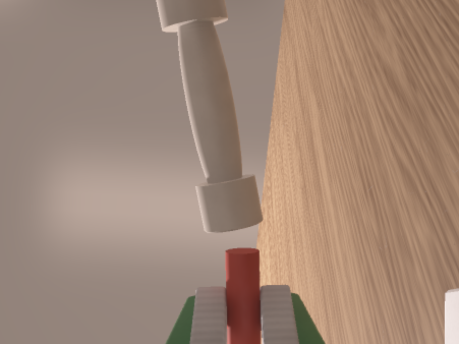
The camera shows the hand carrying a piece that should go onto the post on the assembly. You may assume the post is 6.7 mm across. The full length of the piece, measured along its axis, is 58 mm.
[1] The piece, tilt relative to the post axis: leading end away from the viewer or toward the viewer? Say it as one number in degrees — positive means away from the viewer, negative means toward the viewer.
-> 0
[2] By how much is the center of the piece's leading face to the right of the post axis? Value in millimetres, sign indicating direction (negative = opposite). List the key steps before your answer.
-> Leading end at [234, 226], post at [242, 250]
Gap along the axis ≈ 4.7 mm
Pushed straight on, it lands at [234, 250]
Its miss has a component of 7.7 px to the left
Scale that way ≈ 5.12 px/mm
Offset = 7.7 / 5.12 = 1.5 mm
Final answer: -1.5
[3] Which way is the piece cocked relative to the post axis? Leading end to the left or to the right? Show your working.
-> Leading end at [234, 226]
30 mm back along its center line: [204, 72]
If it were straight, that would be at [230, 69]
The difference has a component of 25.8 px to the left
At about 5.28 px/mm, that's 25.8 / 5.28 = 4.9 mm
Its back end leans asin(4.9 / 30) = 9° that way, so its leading end points to the right
Final answer: right
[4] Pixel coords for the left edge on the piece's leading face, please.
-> [204, 231]
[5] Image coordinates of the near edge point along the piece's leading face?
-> [233, 230]
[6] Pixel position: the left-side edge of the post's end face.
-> [225, 251]
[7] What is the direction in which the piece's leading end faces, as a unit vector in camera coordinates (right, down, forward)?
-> [0.18, 0.97, 0.14]
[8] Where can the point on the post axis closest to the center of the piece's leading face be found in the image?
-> [241, 226]
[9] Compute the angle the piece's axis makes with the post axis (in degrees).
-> 9
